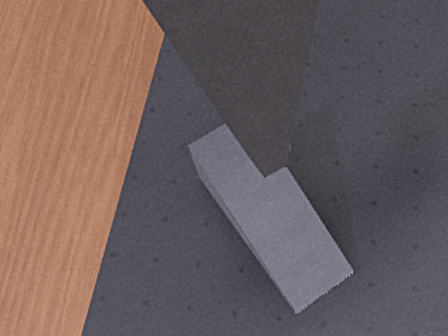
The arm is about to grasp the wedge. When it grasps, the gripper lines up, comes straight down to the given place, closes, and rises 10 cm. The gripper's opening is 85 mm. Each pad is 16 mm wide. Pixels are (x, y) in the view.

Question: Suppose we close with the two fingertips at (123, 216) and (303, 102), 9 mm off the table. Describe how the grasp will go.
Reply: It's held firmly, and lifts cleanly.
